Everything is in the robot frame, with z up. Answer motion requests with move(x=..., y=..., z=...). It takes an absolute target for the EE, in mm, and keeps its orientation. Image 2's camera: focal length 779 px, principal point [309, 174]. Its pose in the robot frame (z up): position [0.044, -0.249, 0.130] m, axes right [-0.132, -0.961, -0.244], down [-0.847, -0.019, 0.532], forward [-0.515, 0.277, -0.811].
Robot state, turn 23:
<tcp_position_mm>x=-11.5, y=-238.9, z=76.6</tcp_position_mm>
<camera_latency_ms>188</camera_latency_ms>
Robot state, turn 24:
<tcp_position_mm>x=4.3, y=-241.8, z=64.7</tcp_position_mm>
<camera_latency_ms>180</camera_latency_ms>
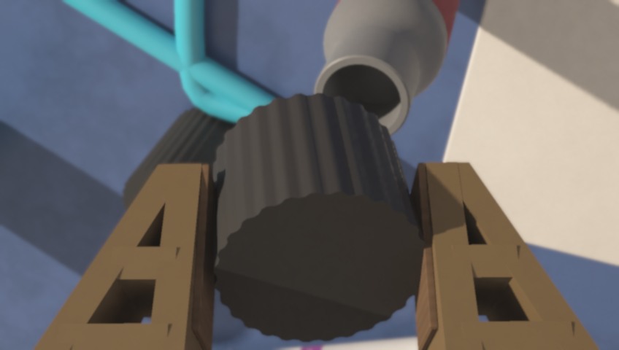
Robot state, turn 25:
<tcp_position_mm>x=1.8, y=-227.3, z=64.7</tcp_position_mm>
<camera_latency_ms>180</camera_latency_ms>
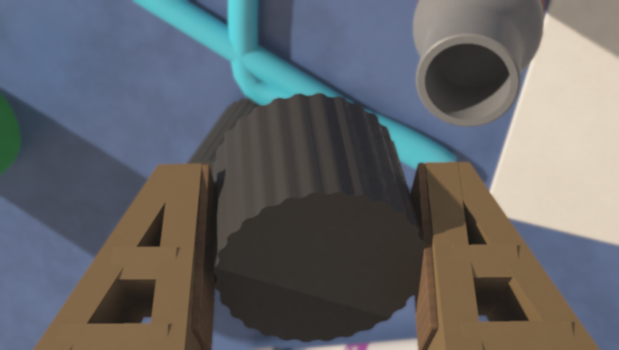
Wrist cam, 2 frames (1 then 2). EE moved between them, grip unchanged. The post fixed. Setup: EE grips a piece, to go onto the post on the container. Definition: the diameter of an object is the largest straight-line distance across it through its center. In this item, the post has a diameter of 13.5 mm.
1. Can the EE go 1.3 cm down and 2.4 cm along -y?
move(x=1.8, y=-251.3, z=51.7)
